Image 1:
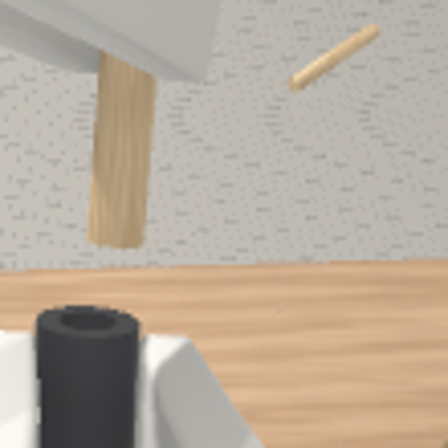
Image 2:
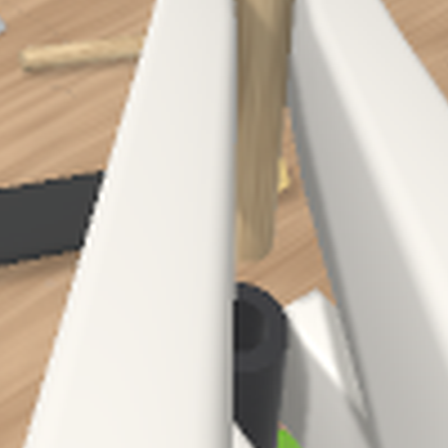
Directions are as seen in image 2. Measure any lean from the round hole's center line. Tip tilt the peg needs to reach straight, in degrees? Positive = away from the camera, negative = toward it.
+4°
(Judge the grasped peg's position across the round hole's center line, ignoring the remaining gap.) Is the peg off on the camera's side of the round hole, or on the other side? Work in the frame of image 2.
the other side
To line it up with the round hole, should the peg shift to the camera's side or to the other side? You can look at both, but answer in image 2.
the camera's side
